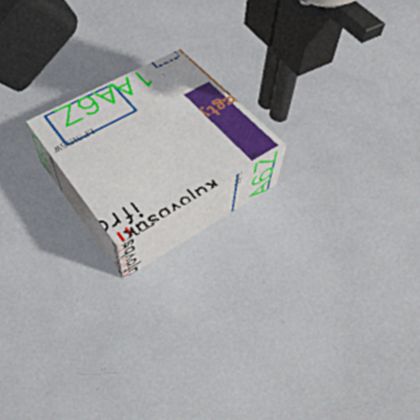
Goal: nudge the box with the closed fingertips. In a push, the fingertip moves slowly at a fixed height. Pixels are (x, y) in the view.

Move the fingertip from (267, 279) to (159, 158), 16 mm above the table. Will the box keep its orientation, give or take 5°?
Yes
